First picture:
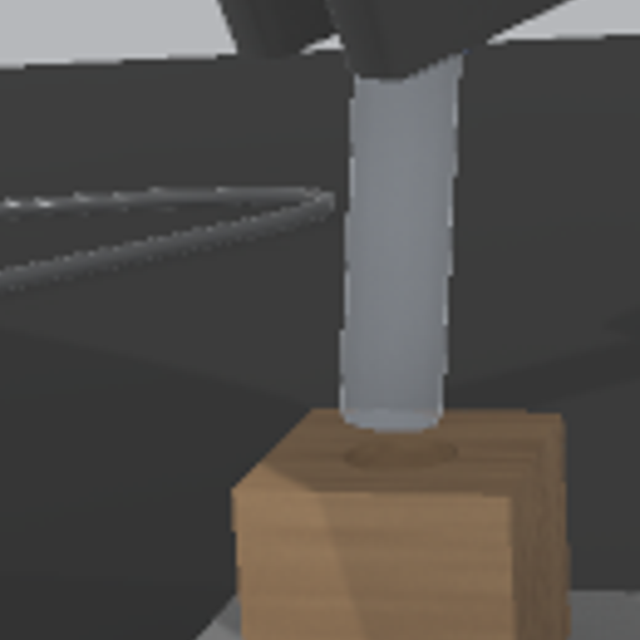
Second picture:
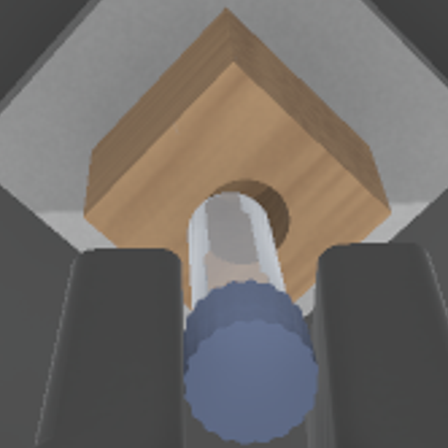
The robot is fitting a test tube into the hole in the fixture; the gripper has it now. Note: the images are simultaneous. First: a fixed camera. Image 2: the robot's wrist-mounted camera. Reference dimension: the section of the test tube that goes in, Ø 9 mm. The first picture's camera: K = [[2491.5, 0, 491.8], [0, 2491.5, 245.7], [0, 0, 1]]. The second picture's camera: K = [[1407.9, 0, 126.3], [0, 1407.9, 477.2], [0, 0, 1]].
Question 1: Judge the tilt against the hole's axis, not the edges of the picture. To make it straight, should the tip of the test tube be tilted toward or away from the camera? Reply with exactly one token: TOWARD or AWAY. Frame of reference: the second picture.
TOWARD

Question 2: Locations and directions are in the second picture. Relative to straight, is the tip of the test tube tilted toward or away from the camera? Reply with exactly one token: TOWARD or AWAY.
AWAY

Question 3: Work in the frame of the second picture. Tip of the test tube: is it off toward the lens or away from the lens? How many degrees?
Away from the lens, 6°

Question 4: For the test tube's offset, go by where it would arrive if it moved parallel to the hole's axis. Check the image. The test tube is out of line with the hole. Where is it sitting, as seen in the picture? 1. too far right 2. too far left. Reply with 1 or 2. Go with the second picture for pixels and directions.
2

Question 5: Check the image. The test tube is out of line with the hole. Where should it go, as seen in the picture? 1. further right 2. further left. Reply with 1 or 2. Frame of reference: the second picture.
1
